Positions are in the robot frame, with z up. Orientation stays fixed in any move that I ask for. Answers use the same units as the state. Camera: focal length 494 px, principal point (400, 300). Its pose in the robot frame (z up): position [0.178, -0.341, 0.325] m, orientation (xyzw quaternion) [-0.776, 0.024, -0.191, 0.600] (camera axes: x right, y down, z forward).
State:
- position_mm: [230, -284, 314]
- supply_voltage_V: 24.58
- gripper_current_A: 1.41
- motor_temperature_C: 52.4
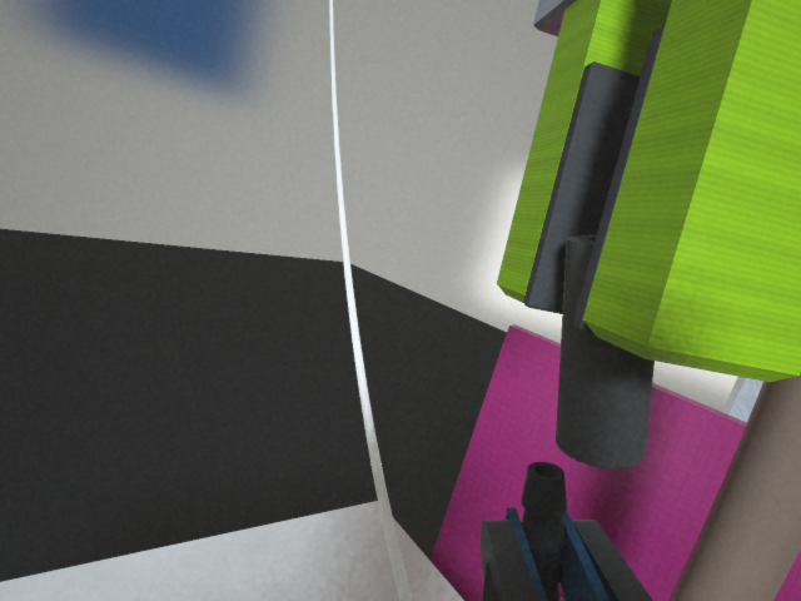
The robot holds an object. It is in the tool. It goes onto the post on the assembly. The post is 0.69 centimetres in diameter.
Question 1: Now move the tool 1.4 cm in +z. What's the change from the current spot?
[0, 0, 14]
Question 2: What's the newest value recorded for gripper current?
1.41 A
